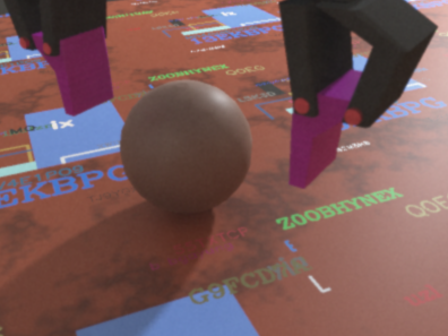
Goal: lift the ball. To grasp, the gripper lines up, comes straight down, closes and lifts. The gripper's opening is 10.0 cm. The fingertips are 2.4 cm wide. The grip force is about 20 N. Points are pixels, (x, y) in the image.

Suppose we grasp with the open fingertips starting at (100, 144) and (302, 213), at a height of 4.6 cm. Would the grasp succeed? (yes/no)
no
